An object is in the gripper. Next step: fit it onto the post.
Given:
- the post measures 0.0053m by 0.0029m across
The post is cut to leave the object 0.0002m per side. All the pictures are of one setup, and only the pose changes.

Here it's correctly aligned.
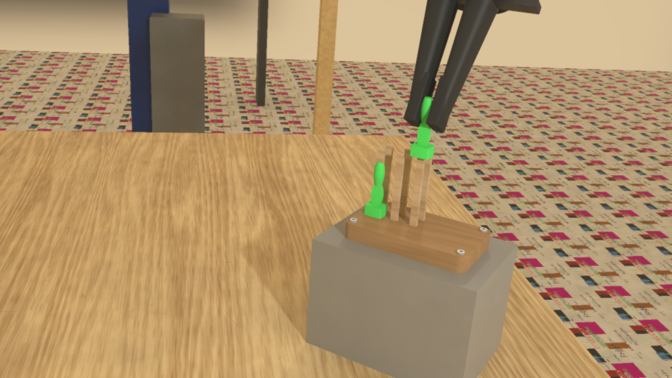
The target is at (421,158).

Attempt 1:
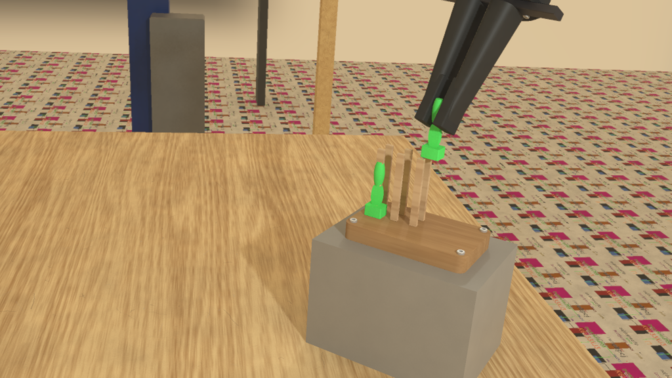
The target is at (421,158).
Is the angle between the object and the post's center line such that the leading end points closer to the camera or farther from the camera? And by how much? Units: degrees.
0°

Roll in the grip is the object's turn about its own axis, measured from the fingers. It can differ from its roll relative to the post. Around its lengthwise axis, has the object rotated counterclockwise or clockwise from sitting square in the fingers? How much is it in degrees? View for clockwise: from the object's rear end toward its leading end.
counterclockwise, 15°
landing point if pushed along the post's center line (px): (432,157)

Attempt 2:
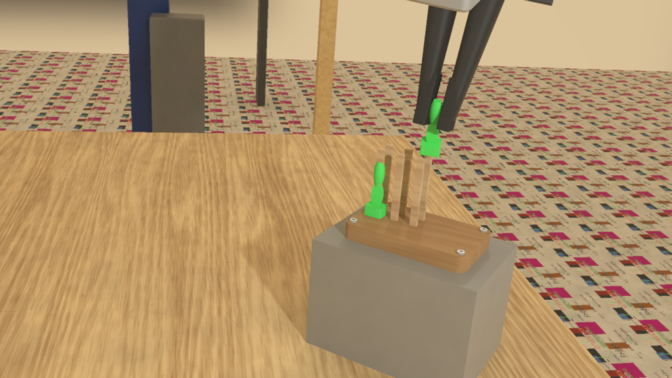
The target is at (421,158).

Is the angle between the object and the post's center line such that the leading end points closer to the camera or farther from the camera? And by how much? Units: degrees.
farther, 19°

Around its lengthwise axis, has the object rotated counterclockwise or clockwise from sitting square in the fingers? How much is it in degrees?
counterclockwise, 12°
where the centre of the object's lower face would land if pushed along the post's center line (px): (428,160)

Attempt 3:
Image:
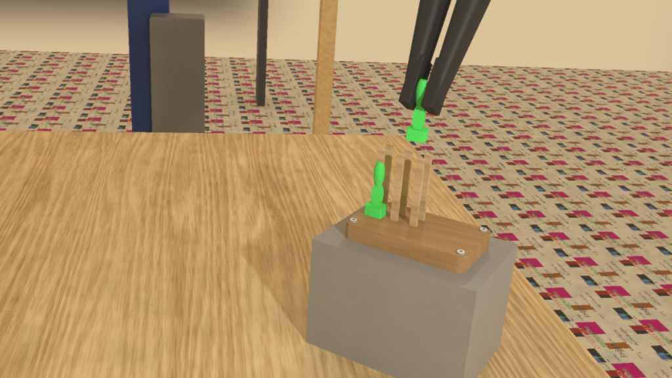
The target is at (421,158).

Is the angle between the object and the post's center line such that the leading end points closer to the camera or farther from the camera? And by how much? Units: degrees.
0°

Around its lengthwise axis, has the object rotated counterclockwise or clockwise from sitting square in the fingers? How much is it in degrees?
counterclockwise, 12°
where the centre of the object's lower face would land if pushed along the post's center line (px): (414,157)

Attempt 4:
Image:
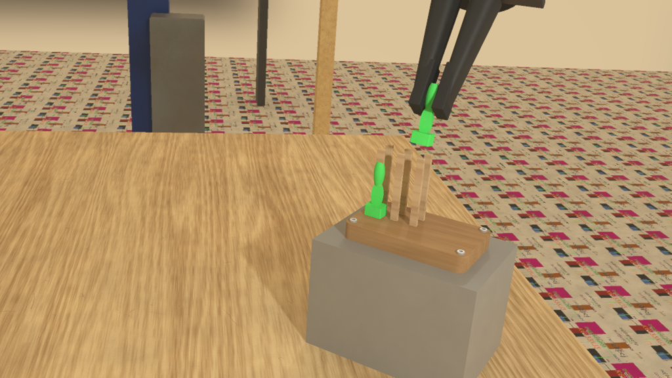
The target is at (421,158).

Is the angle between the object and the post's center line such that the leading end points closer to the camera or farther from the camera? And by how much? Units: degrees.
closer, 10°

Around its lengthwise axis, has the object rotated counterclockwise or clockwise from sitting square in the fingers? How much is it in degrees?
0°
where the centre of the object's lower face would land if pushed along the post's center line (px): (419,159)

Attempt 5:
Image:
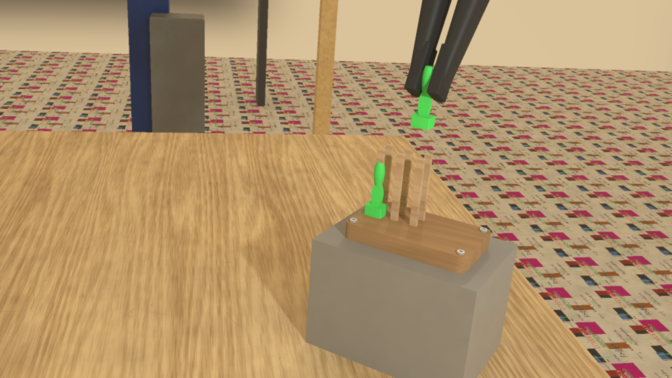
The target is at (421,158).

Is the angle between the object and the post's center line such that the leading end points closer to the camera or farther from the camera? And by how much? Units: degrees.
0°

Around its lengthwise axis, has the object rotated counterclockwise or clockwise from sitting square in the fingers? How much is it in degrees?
0°
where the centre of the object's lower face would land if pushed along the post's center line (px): (418,157)

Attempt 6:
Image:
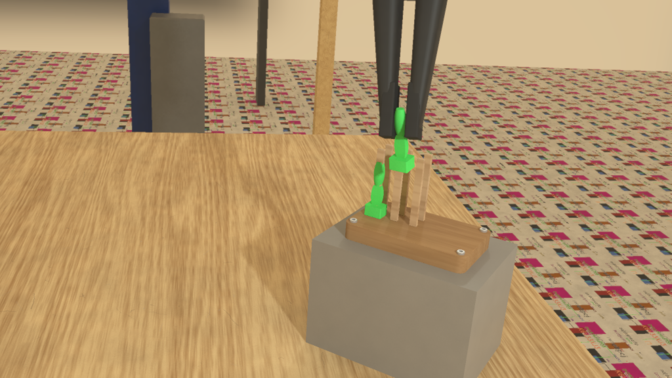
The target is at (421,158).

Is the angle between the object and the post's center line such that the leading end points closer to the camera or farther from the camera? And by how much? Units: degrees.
farther, 7°

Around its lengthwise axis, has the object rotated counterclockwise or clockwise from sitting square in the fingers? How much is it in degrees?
clockwise, 18°
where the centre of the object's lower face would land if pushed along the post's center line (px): (401,171)

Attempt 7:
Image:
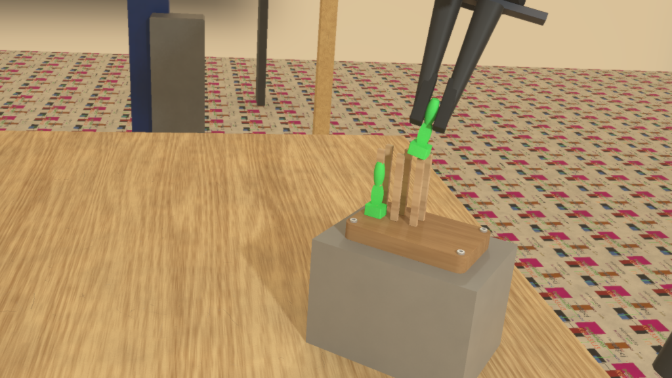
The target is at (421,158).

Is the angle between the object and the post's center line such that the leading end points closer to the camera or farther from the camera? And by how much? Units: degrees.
farther, 4°

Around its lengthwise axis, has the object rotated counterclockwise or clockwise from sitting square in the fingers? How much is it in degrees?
clockwise, 10°
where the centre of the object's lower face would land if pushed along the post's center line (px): (417,157)
